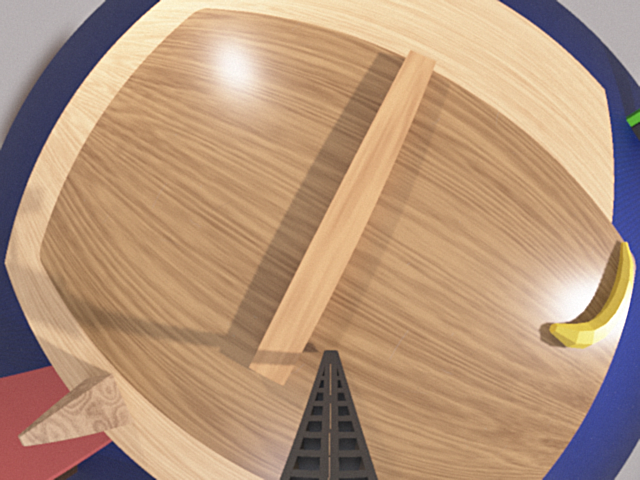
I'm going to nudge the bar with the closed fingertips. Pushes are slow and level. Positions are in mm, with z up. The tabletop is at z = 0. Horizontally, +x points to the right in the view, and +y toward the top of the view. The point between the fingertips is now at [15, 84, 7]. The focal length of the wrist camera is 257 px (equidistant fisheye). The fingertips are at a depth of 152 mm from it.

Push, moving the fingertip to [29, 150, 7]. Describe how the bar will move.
It slides along with almost no turn.

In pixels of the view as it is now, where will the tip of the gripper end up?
[352, 251]

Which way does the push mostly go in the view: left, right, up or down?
up

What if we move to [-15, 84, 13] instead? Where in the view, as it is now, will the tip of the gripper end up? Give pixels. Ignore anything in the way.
[282, 356]

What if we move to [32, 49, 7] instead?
[355, 401]

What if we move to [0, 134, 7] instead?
[306, 277]

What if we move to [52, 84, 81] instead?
[426, 407]

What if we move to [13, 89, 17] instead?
[328, 351]
